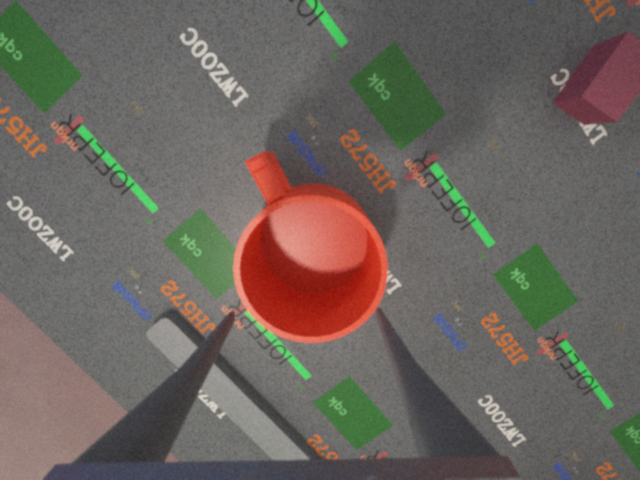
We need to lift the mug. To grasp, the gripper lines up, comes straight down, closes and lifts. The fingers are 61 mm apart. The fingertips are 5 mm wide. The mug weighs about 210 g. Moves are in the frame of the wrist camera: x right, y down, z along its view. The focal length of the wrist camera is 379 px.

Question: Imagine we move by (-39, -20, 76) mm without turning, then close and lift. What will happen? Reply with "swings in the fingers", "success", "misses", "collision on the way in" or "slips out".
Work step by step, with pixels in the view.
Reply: Open fingertips: (200, 260) and (296, 257)
Their height above the table: 49 mm
Way in: clear.
The fingers overlap it by 27 mm from their tips.
Width at the pads: 3 mm
Once gripped, the pads press on it head-on.
Weight: about 210 g
Center of mass: (309, 244), 39 mm horizontally from the middle of where it's gripped
The pads can hold that.
Answer: success

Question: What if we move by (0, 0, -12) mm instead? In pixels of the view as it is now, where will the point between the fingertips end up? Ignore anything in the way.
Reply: (304, 319)

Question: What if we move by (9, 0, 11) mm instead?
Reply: (325, 309)
